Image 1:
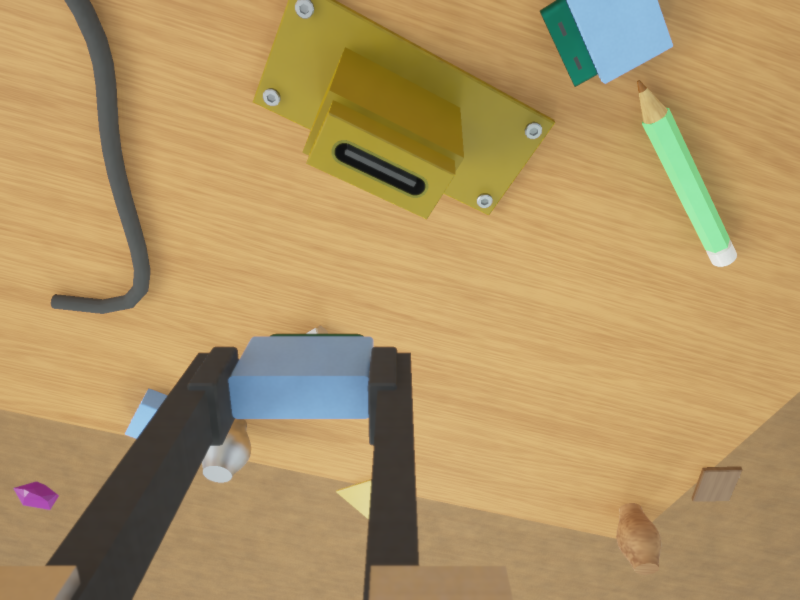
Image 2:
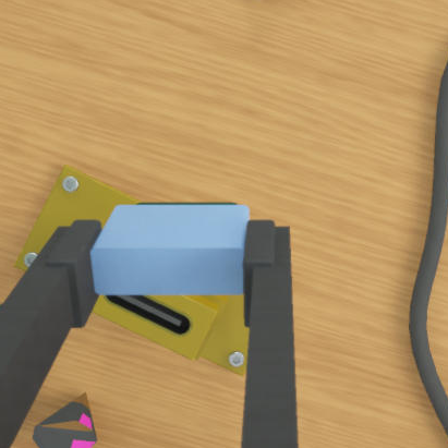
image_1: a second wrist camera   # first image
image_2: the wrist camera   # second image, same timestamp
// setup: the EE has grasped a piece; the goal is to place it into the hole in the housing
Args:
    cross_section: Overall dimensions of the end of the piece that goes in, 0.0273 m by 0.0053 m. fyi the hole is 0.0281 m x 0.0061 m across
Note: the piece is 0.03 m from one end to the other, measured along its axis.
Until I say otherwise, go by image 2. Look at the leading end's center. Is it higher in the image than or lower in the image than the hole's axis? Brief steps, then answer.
Leading end at (187, 211), hole at (148, 309)
Gap along the axis ≈ 36.4 mm
Pushed straight in, it lands at (198, 200)
Its miss has a component of 108.3 px up in the image
Scale that way ≈ 3.24 px/mm
Offset = 108.3 / 3.24 = 33.4 mm
Final answer: higher
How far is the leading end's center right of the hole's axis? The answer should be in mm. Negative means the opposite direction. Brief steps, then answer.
Leading end at (187, 211), hole at (148, 309)
Gap along the axis ≈ 36.4 mm
Pushed straight in, it lands at (198, 200)
Its miss has a component of 50.8 px right
Scale that way ≈ 3.28 px/mm
Offset = 50.8 / 3.28 = 15.5 mm
Final answer: 15.5
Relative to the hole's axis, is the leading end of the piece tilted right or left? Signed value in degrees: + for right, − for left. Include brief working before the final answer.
Leading end at (187, 211)
20 mm back along its center line: (175, 249)
If it were straight, that would be at (179, 220)
The difference has a component of 4.1 px left
At about 4.55 px/mm, that's 4.1 / 4.55 = 0.9 mm
Its rear end leans asin(0.9 / 20) = 3° that way, so its leading end points right
Final answer: 3
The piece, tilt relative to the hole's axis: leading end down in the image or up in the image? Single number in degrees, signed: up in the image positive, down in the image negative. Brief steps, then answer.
Leading end at (187, 211)
20 mm back along its center line: (175, 249)
If it were straight, that would be at (179, 220)
The difference has a component of 29.6 px down in the image
At about 4.51 px/mm, that's 29.6 / 4.51 = 6.6 mm
Its rear end leans asin(6.6 / 20) = 19° that way, so its leading end points up in the image
Final answer: 19
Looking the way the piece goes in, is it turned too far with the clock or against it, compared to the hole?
Against it
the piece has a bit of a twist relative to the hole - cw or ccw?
ccw
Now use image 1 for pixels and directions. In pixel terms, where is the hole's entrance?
(380, 169)
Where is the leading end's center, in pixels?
(317, 342)
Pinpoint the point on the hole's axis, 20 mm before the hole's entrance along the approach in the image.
(375, 206)
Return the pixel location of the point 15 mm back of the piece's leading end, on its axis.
(309, 367)
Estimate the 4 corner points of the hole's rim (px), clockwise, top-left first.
(340, 139), (428, 182), (418, 198), (331, 157)
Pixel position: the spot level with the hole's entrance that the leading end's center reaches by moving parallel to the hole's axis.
(334, 263)
